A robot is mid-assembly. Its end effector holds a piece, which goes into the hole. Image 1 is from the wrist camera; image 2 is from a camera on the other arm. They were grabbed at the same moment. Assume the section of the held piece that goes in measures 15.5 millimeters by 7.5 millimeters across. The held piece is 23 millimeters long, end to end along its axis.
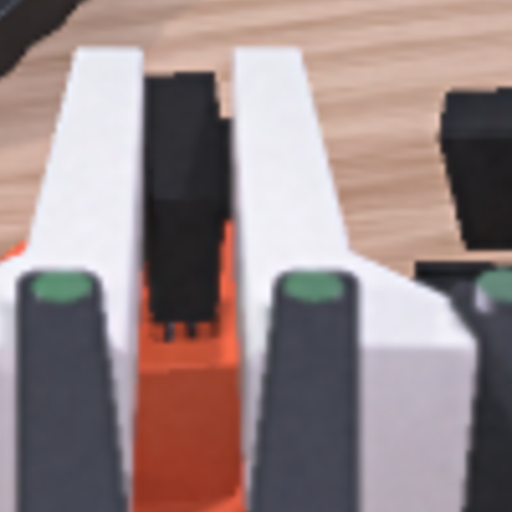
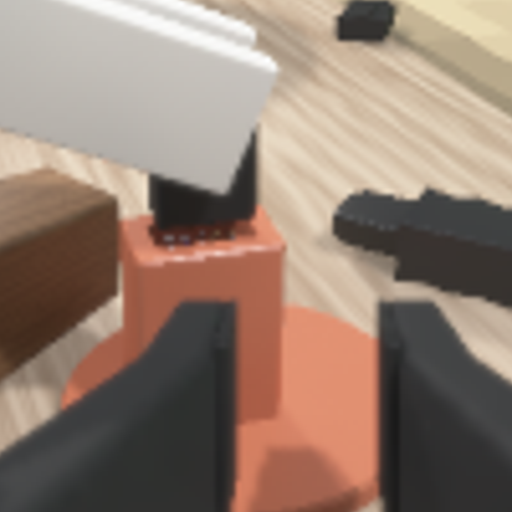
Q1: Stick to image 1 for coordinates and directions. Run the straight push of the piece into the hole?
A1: Yes. It's lined up and straight, so guide it straight in.
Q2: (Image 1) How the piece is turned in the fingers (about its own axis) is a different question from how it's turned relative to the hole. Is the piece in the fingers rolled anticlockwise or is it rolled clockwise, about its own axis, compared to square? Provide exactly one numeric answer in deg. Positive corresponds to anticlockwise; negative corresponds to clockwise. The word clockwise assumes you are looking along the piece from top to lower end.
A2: 6
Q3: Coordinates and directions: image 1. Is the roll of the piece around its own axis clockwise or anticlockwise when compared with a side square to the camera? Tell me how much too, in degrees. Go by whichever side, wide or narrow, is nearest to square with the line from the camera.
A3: Anticlockwise, 8 degrees
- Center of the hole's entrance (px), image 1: [178, 281]
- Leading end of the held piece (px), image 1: [178, 267]
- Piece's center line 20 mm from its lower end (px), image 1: [183, 155]
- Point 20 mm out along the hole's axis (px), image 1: [184, 171]
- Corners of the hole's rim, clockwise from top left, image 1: [137, 227], [206, 223], [221, 338], [149, 343]
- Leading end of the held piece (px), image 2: [203, 214]
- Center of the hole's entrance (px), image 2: [202, 230]
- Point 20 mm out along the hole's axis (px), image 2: [203, 109]
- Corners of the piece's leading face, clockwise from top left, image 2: [148, 209], [244, 198], [258, 219], [158, 231]
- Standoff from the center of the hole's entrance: 2.6 mm
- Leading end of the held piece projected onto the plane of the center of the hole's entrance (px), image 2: [202, 229]
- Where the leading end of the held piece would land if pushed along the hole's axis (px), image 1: [177, 281]
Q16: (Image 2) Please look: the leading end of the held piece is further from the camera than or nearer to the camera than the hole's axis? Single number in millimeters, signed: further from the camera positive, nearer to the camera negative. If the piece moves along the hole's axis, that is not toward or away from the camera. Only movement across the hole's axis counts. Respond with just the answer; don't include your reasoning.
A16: 0.1
